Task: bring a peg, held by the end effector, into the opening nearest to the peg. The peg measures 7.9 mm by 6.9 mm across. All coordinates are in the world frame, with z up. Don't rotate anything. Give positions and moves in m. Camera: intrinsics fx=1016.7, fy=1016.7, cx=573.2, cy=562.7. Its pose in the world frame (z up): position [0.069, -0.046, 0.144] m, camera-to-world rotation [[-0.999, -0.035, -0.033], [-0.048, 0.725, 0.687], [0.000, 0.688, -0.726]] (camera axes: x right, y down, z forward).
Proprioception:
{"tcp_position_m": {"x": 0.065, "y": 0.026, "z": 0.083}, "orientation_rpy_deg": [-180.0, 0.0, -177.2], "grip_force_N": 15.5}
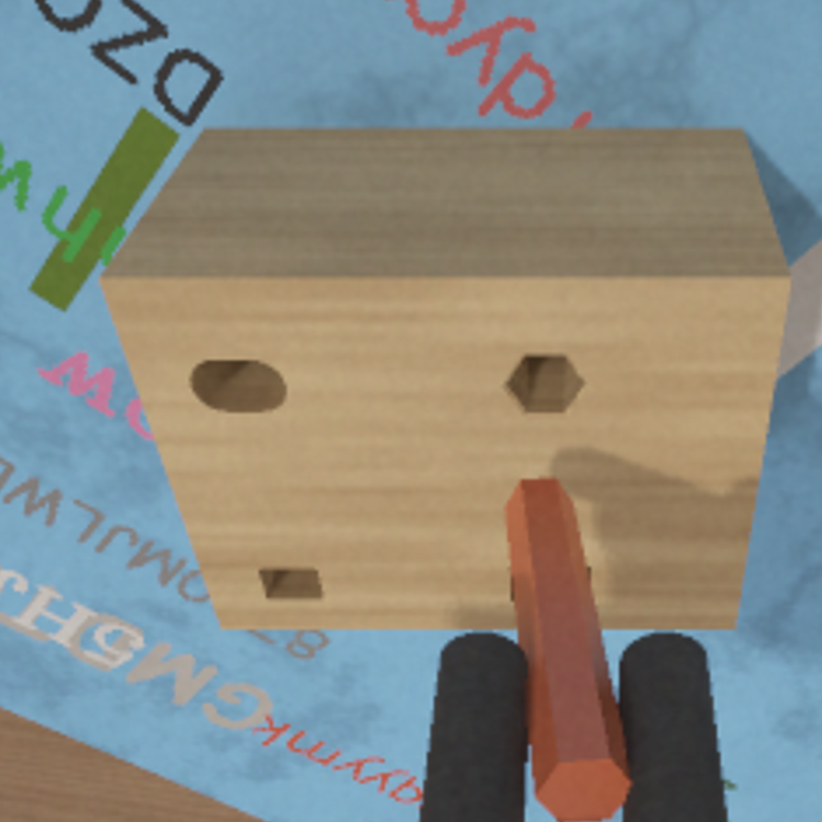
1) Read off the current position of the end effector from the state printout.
{"x": 0.065, "y": 0.026, "z": 0.083}
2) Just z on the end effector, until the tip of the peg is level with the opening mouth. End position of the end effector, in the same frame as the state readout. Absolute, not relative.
{"x": 0.065, "y": 0.026, "z": 0.071}
